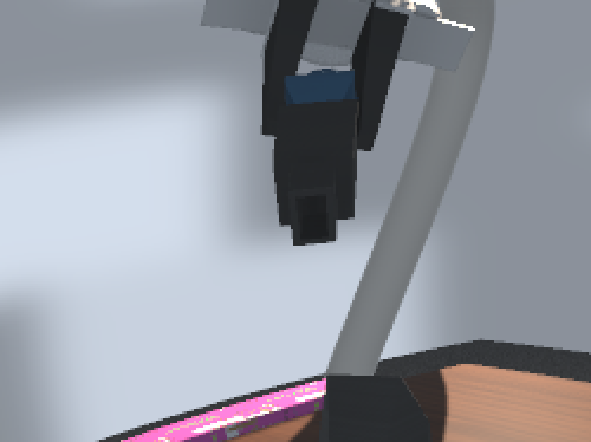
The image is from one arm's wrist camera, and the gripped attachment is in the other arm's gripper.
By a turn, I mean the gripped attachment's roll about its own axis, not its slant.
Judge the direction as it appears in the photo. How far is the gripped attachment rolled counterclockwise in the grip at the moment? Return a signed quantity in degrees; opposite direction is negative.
16

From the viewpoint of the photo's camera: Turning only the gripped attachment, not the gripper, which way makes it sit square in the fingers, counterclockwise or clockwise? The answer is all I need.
Clockwise
